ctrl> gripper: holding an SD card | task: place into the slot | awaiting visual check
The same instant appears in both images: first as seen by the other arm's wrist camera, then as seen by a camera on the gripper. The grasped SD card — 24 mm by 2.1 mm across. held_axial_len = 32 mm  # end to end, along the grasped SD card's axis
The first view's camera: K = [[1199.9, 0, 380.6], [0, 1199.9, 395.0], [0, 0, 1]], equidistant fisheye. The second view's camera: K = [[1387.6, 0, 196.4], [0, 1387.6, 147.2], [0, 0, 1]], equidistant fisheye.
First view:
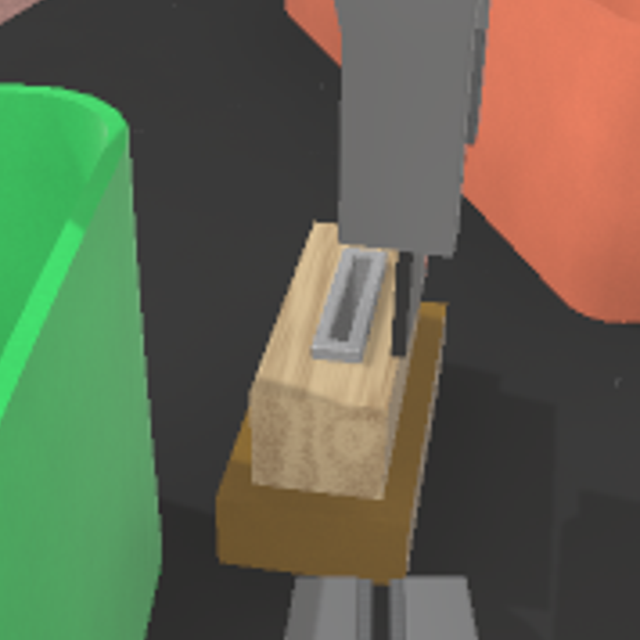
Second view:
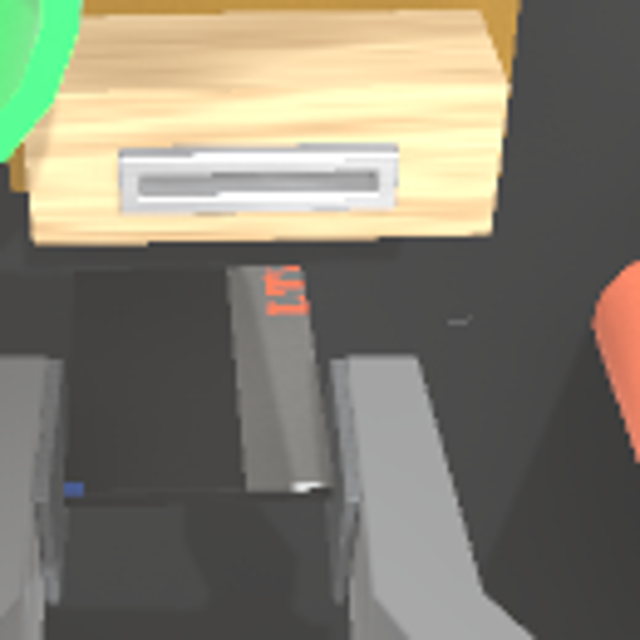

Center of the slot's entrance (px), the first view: (352, 294)
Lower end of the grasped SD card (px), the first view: (409, 313)
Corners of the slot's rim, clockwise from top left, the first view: (355, 254), (372, 256), (348, 340), (329, 338)
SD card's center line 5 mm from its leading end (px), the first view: (411, 283)
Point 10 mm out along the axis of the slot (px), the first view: (354, 237)
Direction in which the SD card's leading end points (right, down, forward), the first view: [-0.05, 0.82, 0.58]
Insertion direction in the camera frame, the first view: [-0.05, 0.80, 0.60]
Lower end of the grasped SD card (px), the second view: (187, 274)
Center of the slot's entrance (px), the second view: (259, 186)
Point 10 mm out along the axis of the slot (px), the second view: (264, 244)
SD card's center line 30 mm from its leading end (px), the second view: (198, 482)
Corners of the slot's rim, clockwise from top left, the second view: (140, 177), (377, 173), (376, 194), (141, 199)
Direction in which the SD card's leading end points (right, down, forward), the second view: [-0.04, -0.55, 0.83]
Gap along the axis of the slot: 2.7 mm
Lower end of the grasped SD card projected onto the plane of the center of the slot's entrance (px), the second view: (187, 259)
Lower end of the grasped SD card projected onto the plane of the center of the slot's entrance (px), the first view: (408, 329)
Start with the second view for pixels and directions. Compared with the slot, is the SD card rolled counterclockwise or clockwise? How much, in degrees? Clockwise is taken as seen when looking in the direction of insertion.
Clockwise, 1°
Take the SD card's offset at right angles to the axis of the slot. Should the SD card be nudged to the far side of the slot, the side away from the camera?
No
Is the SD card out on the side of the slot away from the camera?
Yes
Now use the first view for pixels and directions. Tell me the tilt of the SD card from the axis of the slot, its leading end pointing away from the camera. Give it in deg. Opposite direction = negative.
-2
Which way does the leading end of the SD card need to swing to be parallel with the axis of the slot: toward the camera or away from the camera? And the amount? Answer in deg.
Away, 2°
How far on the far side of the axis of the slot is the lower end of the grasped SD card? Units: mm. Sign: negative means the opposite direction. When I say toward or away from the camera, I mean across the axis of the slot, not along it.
-8.6
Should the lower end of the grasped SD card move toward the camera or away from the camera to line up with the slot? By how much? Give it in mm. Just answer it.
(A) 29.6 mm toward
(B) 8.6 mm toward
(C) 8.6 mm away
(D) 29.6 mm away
C
